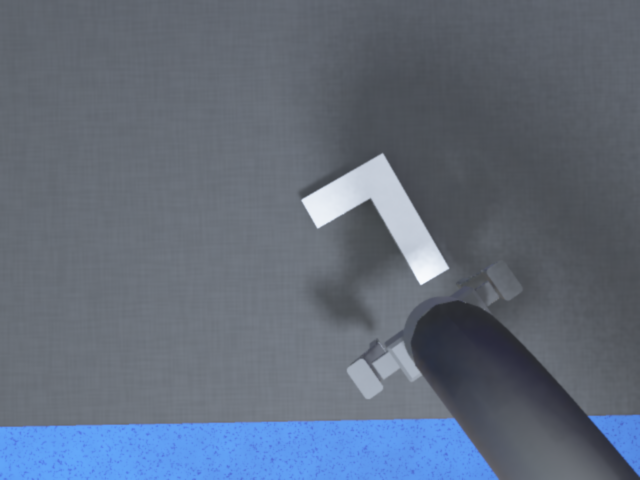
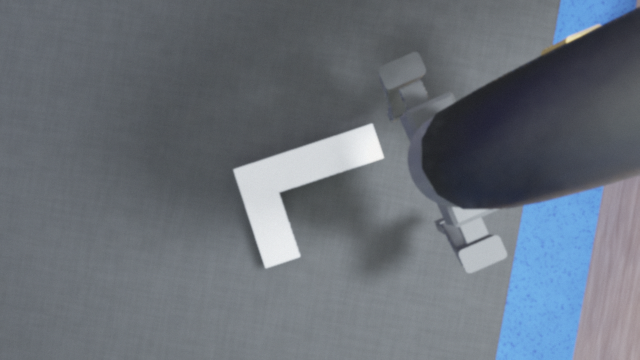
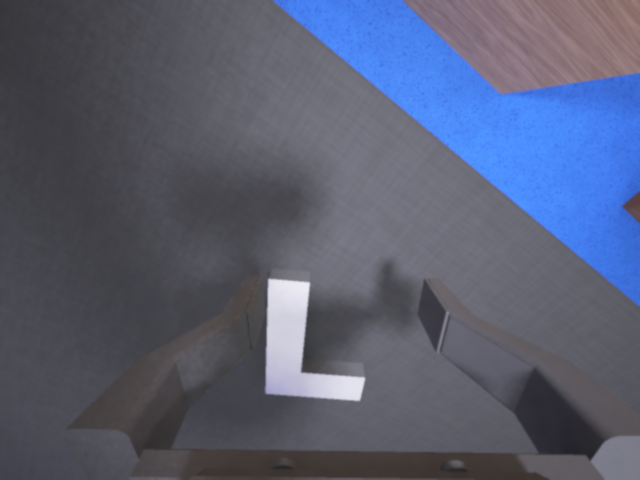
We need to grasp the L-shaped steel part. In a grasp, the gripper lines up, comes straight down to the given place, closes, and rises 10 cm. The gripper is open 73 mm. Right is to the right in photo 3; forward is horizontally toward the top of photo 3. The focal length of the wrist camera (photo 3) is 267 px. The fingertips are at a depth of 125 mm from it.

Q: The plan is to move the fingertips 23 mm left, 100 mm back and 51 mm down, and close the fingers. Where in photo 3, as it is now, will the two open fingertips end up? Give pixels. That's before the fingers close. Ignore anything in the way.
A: (258, 361) and (350, 362)

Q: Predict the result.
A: A finger hits the L-shaped steel part on the way in.

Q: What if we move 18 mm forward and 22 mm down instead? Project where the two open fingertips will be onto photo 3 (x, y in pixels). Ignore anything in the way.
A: (269, 240) and (411, 242)

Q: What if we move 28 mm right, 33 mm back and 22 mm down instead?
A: (323, 320) and (446, 321)

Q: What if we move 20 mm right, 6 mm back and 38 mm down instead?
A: (309, 266) and (430, 267)

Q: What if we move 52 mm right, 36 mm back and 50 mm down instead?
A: (358, 295) and (463, 296)
